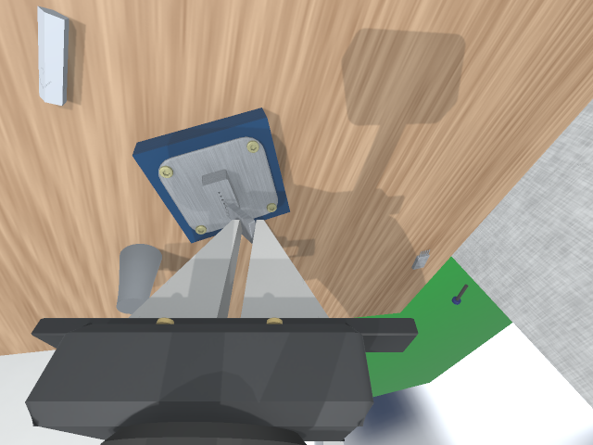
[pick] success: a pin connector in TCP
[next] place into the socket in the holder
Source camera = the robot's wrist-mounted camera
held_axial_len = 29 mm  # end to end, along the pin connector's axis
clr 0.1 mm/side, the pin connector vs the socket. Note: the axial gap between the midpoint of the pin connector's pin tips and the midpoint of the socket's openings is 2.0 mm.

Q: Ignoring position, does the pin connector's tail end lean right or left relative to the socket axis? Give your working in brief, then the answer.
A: Tip at [225, 208]
20 mm back along its center line: [244, 225]
If it were straight, that would be at [228, 232]
The difference has a component of 16.9 px right
At about 2.03 px/mm, that's 16.9 / 2.03 = 8.3 mm
Its tail end leans asin(8.3 / 20) = 25° that way, so its tip points left
=> right
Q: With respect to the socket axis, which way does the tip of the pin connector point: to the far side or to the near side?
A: far side
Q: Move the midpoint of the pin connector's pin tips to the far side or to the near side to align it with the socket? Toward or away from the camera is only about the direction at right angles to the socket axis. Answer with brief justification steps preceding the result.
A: Tip at [225, 208], socket at [222, 200]
Gap along the axis ≈ 2.0 mm
Pushed straight in, it lands at [225, 206]
Its miss has a component of 6.5 px to the far side
Scale that way ≈ 1.47 px/mm
Offset = 6.5 / 1.47 = 4.4 mm
=> near side
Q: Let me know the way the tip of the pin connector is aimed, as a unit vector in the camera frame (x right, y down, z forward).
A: [-0.65, -0.46, 0.60]
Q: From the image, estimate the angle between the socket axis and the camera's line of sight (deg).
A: 36 degrees
